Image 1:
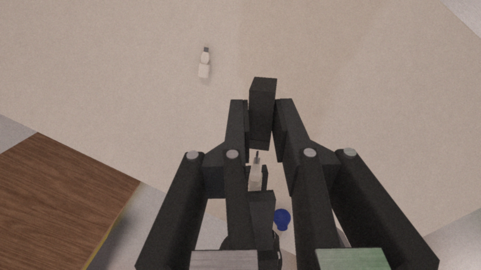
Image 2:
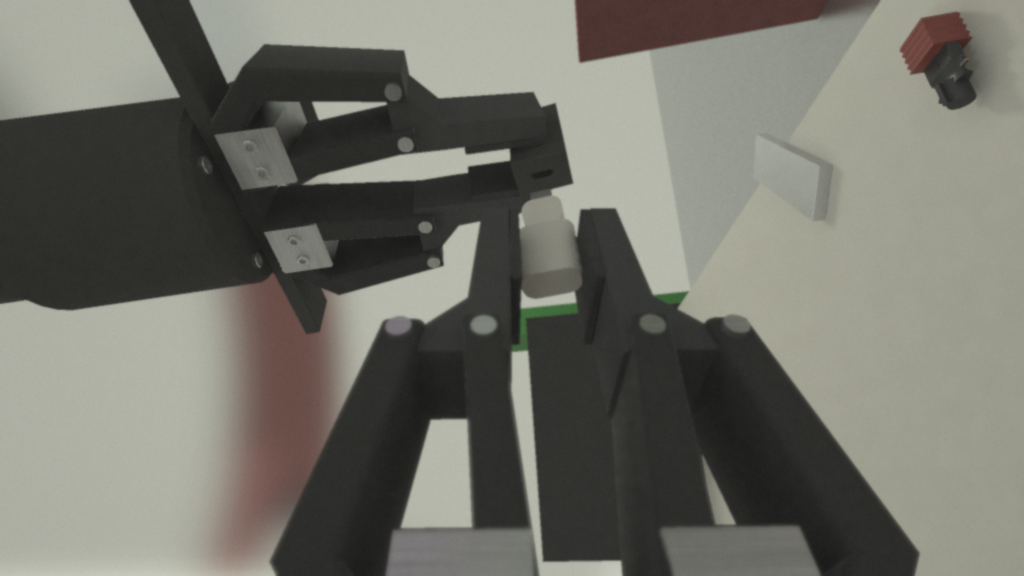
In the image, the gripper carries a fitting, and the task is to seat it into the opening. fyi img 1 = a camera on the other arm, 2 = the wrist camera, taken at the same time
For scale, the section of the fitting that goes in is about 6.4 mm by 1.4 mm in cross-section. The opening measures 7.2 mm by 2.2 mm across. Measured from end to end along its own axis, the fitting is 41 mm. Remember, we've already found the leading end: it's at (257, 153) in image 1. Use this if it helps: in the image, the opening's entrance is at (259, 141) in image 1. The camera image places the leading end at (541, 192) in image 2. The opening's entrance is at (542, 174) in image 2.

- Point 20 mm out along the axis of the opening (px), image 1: (257, 165)
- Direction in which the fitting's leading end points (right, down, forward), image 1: [0.01, -0.82, -0.58]
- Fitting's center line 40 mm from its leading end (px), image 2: (551, 280)
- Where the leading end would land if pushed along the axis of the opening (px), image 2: (539, 178)
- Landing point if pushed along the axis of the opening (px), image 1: (258, 142)
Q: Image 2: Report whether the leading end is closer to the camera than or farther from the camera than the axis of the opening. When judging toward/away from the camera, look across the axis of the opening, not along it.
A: Farther
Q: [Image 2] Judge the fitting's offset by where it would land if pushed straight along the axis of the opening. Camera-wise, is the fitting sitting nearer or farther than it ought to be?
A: farther
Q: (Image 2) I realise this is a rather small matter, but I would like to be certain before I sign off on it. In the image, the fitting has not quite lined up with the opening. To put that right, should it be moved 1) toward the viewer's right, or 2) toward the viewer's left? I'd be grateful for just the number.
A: 1
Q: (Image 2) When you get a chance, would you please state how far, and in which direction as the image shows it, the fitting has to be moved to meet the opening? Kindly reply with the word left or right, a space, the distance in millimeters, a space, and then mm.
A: right 1.1 mm
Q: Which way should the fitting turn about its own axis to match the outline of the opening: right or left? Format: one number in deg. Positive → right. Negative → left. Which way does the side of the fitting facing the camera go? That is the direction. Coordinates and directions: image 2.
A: -2.3
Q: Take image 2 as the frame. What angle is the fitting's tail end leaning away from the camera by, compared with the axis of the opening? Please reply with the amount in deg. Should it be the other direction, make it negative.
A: 0.0
